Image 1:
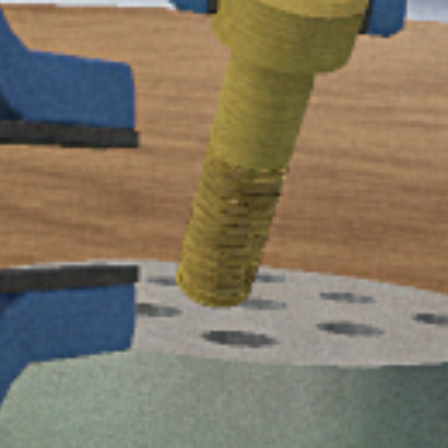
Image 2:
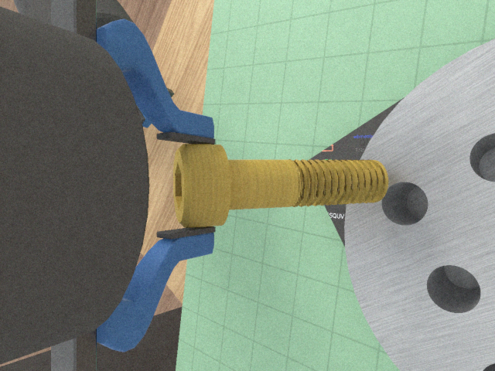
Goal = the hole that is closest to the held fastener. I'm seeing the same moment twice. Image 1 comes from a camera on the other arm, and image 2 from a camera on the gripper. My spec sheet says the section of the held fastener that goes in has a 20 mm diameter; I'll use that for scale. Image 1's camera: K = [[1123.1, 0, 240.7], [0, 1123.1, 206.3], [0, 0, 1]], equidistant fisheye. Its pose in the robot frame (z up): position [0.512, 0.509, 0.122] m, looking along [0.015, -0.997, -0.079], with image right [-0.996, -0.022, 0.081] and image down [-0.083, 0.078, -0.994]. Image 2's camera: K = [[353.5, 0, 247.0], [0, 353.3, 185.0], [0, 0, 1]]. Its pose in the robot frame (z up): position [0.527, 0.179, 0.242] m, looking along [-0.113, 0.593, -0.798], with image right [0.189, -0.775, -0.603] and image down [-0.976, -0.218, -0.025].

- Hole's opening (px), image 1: x=239, y=338
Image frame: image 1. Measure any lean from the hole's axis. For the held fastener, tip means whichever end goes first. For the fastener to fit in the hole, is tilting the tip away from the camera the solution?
No
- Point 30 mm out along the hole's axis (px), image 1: x=249, y=225
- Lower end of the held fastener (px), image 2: x=374, y=181
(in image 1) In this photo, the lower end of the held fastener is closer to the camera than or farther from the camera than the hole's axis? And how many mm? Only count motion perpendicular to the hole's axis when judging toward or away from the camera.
Closer, 10.8 mm
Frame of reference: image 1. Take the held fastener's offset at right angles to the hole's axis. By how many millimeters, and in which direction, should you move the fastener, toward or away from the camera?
10.8 mm away from the camera
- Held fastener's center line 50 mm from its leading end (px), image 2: x=272, y=183
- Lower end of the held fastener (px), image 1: x=212, y=283
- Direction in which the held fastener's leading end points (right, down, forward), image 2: [0.94, -0.02, 0.33]
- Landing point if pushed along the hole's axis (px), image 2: x=384, y=182
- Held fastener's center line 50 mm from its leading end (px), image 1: x=258, y=120
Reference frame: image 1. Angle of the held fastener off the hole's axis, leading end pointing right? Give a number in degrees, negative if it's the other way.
-9
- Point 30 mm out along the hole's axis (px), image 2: x=385, y=204
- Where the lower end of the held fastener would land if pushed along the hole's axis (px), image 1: x=207, y=344
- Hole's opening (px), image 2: x=404, y=203
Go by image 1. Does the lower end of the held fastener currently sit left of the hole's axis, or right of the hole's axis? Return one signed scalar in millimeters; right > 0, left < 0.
-8.1
